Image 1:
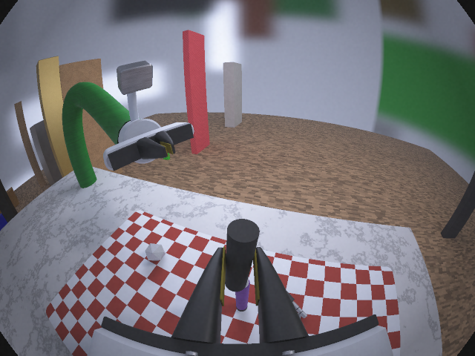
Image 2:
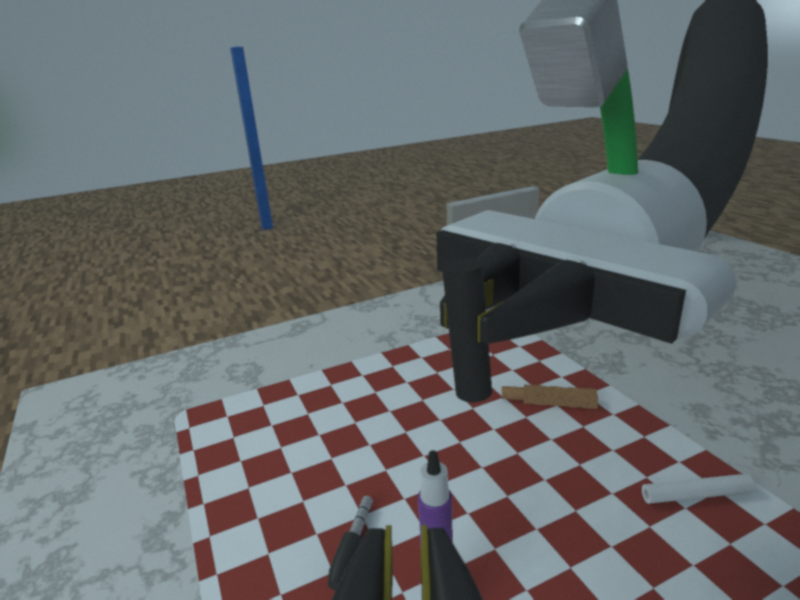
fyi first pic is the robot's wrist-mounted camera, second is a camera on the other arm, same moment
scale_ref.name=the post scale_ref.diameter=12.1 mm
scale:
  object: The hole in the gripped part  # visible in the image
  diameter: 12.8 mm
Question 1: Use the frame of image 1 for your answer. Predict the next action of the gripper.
Tilt the gripped part's top 5° left, pivoting on its leading end. Shift the gripped part 5.3 mm right and 19.6 mm to the far side. Then guide it straight on.
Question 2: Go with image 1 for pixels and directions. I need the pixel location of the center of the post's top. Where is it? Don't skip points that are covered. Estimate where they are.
(242, 271)
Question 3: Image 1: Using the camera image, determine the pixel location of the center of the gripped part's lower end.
(235, 282)
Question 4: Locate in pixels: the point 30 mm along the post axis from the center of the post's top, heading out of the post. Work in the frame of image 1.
(242, 252)
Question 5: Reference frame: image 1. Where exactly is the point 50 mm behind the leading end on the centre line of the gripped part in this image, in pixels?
(242, 236)
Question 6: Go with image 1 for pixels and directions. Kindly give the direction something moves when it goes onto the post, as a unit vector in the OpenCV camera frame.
[0.01, 0.85, 0.52]
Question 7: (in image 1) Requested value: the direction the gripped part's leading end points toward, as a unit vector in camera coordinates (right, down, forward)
[-0.07, 0.86, 0.50]
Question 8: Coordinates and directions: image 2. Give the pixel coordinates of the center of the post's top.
(433, 453)
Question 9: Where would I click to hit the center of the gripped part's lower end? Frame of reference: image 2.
(474, 392)
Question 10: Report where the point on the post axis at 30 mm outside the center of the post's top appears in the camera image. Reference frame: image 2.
(430, 391)
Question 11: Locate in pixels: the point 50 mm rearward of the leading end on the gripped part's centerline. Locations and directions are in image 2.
(463, 276)
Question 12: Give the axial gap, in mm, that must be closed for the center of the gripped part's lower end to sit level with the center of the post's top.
21.2 mm
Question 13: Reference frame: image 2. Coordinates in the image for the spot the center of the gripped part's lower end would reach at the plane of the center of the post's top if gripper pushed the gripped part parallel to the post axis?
(474, 434)
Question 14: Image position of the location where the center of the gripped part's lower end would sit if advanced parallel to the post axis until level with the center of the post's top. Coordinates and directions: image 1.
(236, 293)
